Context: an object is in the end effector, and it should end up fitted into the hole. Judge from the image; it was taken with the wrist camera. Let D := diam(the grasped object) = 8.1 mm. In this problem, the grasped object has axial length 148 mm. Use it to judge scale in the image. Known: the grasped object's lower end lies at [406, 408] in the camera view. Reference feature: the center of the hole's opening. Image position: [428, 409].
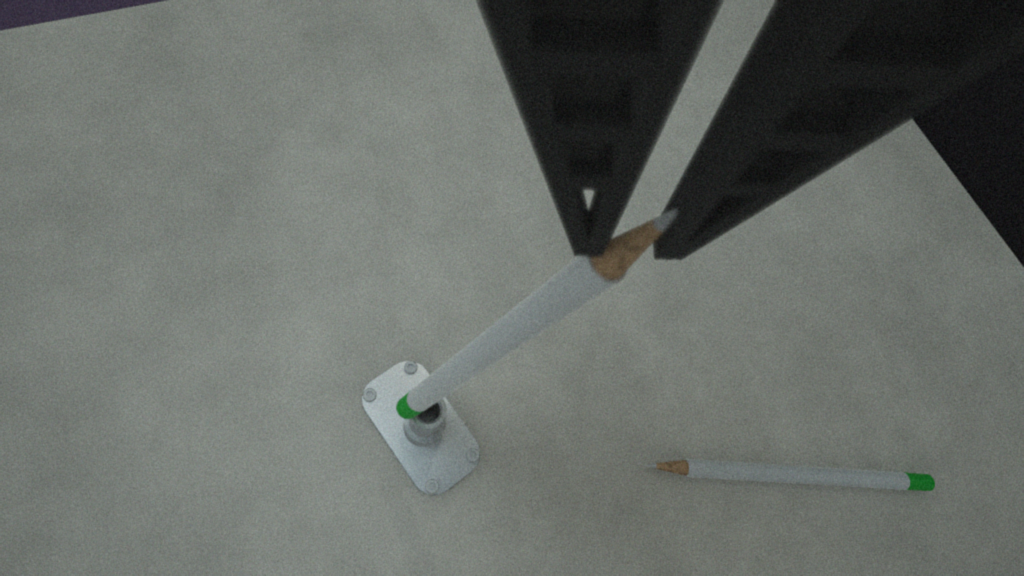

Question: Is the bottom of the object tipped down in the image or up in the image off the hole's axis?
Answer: down

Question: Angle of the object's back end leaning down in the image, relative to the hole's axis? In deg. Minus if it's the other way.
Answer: -2

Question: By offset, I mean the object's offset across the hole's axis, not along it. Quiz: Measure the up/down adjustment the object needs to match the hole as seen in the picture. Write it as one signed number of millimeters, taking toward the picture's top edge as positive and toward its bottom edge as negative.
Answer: +1.3 mm

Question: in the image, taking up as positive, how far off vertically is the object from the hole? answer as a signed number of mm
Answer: -1.3 mm

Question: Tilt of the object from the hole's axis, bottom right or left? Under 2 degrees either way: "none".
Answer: left

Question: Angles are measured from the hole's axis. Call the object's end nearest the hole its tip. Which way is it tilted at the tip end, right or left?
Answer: left

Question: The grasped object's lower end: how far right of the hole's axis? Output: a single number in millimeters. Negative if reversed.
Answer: -8.2

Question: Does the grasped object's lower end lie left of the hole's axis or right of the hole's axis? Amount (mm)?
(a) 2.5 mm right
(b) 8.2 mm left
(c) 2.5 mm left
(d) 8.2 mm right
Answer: b
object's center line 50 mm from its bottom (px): [455, 372]
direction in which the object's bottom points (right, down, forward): [-0.42, 0.37, 0.83]

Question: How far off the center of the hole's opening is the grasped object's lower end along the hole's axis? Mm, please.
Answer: Unclear from nearly end-on: about 3 to 27 mm. A side view would settle it.
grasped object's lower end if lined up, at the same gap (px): [430, 405]
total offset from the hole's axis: 8.3 mm
